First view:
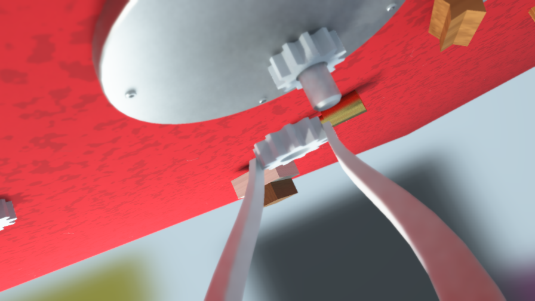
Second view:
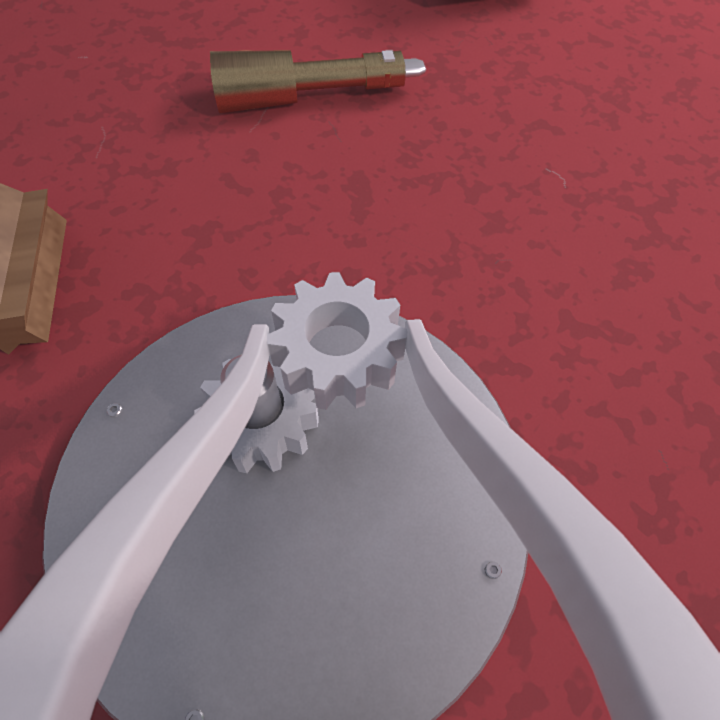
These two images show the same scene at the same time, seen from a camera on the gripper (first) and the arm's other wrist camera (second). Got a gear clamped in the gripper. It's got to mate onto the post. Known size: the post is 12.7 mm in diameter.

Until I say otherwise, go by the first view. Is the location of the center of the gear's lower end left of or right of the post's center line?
Left
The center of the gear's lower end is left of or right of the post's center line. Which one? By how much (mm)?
21.4 mm left
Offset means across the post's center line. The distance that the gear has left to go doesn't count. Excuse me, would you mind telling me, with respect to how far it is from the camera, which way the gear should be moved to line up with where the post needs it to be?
Nearer the camera
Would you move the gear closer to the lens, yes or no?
Yes
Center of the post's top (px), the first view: (329, 105)
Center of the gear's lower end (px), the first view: (285, 134)
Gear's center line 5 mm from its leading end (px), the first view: (290, 144)
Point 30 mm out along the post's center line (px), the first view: (362, 171)
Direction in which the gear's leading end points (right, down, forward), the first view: [-0.41, -0.89, 0.20]
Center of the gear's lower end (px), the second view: (338, 350)
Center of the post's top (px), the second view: (246, 373)
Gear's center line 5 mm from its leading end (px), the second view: (337, 339)
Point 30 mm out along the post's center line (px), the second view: (221, 297)
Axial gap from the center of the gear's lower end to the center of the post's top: 1.5 mm
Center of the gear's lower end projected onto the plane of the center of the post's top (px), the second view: (338, 353)
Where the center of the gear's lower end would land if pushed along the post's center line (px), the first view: (284, 131)
